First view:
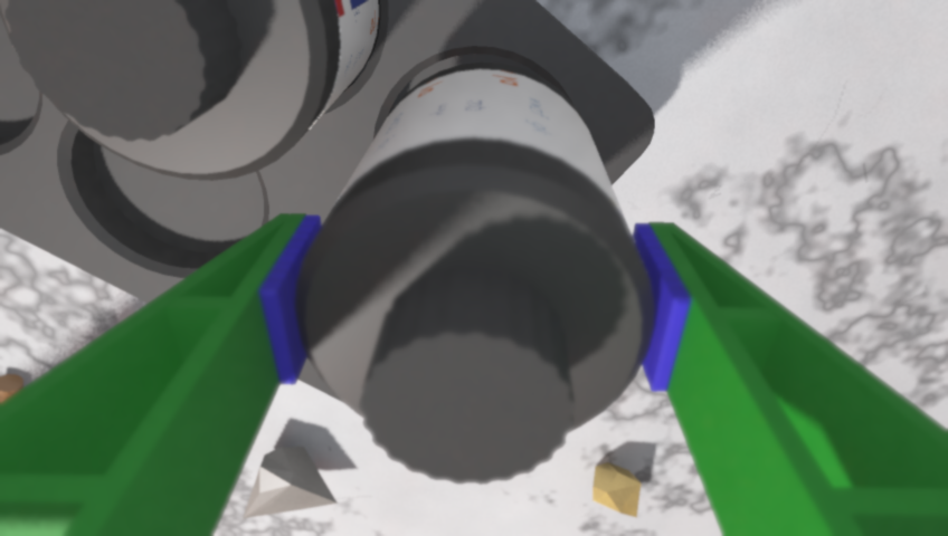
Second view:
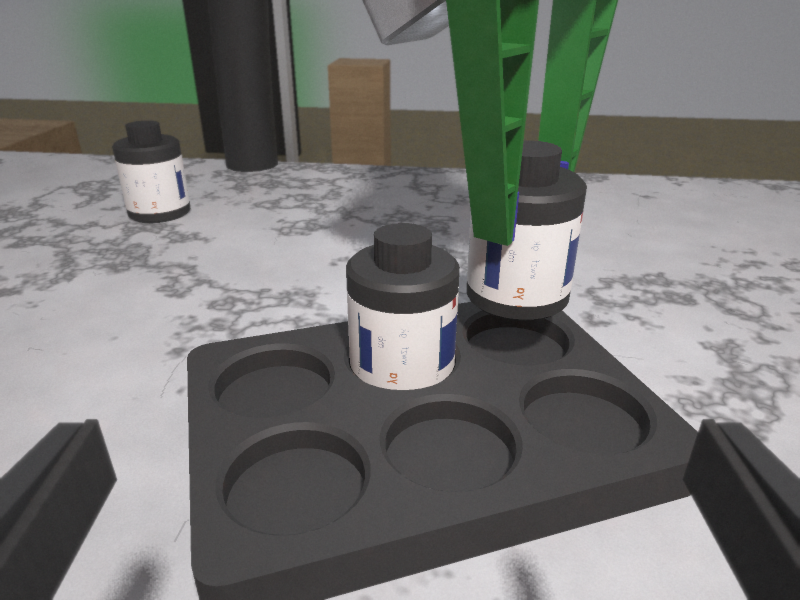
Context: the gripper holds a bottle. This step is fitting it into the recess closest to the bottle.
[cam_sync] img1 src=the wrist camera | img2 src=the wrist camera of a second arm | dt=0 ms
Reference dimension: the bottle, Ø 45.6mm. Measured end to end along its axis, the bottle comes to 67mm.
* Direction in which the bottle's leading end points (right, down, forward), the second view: [0.01, 0.86, 0.51]
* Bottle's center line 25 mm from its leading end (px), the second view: (522, 245)
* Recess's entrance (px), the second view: (517, 333)
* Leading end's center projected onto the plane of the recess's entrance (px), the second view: (513, 329)

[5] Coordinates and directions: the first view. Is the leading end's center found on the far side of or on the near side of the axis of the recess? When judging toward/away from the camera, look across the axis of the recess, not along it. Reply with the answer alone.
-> Near side

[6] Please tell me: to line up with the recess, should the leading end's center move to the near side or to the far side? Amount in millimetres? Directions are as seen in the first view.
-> Far side, 3.2 mm
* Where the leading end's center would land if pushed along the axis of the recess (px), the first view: (485, 144)
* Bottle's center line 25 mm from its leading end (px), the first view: (481, 228)
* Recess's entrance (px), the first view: (478, 156)
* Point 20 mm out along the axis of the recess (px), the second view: (522, 295)

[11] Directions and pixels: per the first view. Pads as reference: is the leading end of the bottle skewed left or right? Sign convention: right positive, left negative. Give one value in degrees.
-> 2

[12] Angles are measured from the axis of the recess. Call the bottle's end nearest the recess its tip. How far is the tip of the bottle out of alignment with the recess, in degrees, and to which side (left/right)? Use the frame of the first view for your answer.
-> 2 degrees, right

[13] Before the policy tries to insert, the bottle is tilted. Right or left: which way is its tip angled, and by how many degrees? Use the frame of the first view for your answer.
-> Right, 2 degrees
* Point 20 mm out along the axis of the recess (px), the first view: (477, 190)
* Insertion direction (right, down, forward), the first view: [0.00, -0.51, 0.86]
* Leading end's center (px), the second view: (516, 296)

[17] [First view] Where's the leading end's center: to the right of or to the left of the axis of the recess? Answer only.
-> Right
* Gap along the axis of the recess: 17.8 mm
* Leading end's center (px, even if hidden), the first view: (485, 172)

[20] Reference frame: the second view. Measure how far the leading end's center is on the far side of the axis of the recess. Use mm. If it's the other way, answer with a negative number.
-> 2.8

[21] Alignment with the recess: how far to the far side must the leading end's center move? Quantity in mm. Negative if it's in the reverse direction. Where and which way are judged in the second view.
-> -2.8
